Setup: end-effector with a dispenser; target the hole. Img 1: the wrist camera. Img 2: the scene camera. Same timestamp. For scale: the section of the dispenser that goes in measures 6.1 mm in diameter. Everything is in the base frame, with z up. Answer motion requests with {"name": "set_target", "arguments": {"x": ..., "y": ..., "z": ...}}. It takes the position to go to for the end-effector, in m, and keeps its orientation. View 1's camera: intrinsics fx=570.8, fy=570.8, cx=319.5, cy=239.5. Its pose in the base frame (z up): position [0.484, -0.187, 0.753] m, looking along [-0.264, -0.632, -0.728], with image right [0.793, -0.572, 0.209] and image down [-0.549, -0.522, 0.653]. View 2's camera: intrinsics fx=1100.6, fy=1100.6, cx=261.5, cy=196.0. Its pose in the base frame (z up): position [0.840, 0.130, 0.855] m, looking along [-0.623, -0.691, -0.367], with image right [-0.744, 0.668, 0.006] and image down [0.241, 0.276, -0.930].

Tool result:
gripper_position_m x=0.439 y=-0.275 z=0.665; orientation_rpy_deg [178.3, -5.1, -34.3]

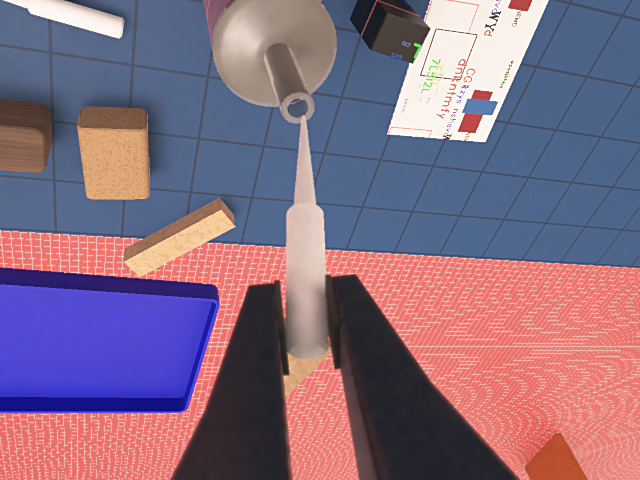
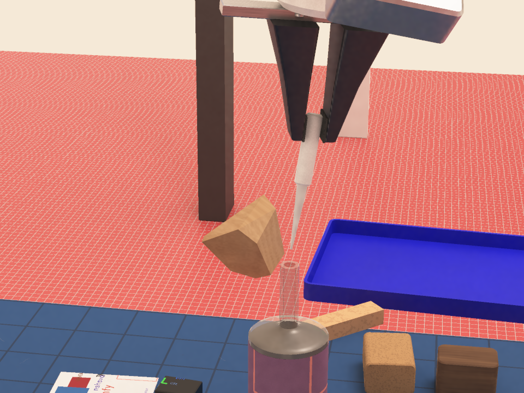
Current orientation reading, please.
[178.3, -5.1, -34.3]
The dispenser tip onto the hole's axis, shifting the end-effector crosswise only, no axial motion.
{"name": "set_target", "arguments": {"x": 0.437, "y": -0.277, "z": 0.665}}
